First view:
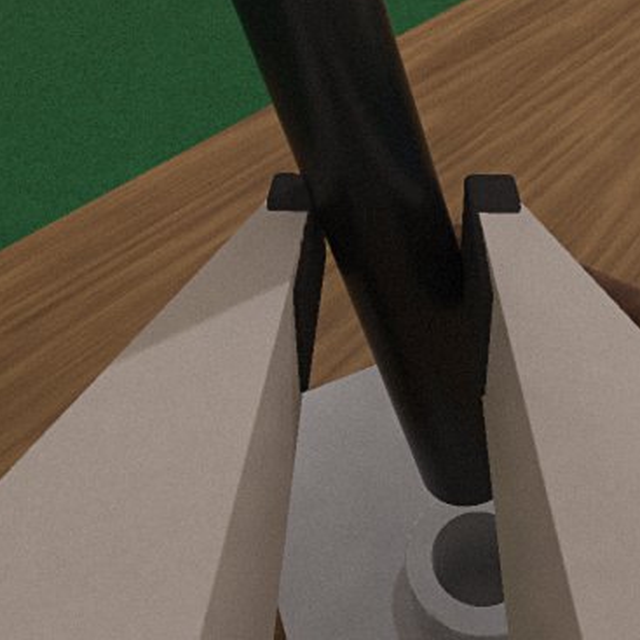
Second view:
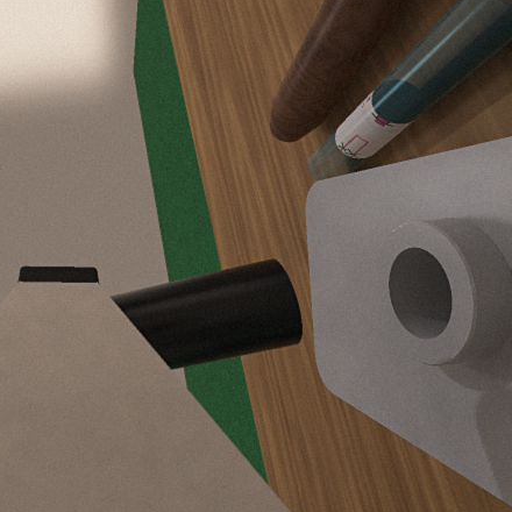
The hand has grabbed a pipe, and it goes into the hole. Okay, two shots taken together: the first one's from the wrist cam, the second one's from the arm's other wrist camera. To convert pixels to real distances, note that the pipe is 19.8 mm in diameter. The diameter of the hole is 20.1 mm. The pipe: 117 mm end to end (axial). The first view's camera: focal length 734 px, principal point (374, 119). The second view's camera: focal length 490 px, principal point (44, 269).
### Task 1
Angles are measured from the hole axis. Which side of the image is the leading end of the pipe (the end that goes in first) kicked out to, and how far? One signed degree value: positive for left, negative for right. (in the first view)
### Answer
-9.2°
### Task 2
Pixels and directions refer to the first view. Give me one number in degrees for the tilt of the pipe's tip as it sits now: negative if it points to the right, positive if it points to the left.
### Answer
-9.2°
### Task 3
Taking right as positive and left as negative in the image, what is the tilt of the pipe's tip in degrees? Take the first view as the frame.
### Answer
9.2°
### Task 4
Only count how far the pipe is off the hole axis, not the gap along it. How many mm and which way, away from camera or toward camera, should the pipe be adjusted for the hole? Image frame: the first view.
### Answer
1.4 mm toward the camera.
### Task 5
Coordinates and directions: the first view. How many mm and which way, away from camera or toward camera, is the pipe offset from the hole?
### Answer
1.4 mm away from the camera.
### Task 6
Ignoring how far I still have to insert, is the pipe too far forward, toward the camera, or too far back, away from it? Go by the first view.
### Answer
It's too far back.
